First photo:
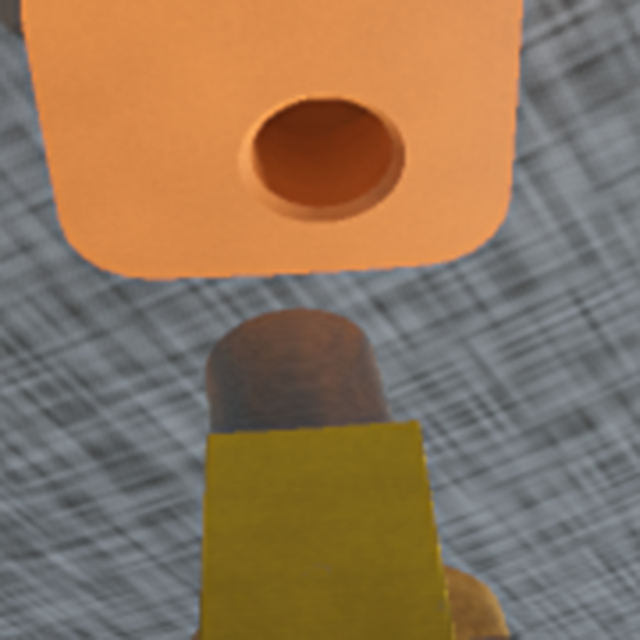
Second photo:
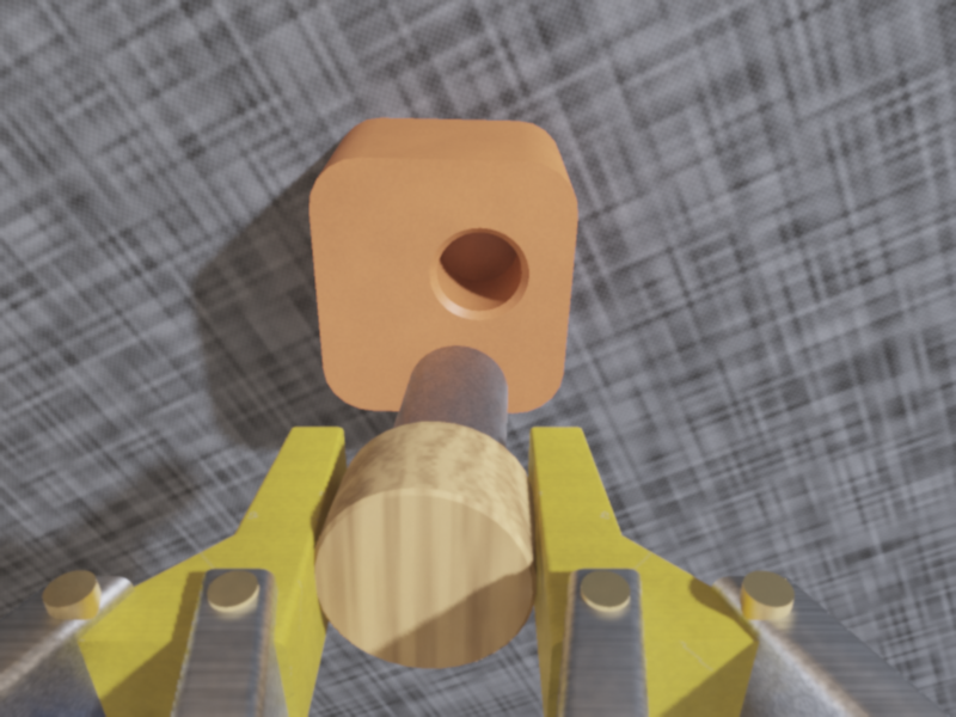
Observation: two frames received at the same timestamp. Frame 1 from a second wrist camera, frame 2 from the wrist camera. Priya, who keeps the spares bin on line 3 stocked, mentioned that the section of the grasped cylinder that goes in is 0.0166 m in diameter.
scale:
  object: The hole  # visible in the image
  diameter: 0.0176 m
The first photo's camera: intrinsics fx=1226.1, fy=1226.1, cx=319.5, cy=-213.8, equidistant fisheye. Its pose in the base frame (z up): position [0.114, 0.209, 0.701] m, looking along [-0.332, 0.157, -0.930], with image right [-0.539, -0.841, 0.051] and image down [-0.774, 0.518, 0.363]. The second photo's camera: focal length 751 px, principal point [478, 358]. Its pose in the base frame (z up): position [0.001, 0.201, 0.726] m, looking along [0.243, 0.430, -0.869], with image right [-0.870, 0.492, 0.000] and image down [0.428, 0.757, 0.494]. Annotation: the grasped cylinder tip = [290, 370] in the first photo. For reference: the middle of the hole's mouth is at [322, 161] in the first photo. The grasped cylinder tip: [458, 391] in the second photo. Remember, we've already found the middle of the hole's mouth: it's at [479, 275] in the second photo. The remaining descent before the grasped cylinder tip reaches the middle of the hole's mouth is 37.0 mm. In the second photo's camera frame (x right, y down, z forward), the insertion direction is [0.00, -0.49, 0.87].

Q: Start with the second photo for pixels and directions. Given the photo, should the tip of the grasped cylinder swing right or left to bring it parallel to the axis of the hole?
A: left

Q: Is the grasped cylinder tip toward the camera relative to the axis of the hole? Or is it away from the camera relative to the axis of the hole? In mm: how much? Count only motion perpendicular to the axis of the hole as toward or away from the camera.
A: away, 4.9 mm

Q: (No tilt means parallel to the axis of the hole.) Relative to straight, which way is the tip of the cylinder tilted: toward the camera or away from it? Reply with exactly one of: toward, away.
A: away
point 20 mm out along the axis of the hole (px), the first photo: [332, 273]
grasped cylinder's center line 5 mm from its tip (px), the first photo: [297, 406]
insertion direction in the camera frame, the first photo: [-0.05, -0.36, 0.93]
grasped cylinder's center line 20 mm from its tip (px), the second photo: [446, 454]
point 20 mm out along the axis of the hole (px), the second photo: [479, 319]
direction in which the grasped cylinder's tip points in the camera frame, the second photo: [0.06, -0.40, 0.91]
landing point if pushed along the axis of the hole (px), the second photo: [462, 296]
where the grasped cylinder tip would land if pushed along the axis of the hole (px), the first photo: [280, 141]

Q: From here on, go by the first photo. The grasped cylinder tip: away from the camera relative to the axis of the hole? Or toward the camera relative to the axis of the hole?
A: toward

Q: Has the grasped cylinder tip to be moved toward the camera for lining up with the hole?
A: no

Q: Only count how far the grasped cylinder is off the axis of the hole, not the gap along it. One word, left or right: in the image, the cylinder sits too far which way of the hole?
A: left

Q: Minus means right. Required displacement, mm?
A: -4.9 mm
